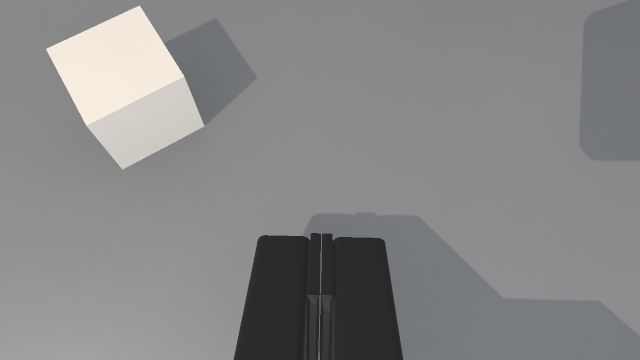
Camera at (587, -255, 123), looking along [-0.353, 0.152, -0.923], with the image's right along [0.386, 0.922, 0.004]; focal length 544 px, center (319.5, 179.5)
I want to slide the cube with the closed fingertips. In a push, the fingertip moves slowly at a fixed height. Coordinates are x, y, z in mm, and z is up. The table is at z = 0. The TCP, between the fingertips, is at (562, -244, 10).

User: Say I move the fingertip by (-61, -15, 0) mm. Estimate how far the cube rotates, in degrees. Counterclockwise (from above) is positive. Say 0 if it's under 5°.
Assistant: 44

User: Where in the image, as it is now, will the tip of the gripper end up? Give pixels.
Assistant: (167, 67)
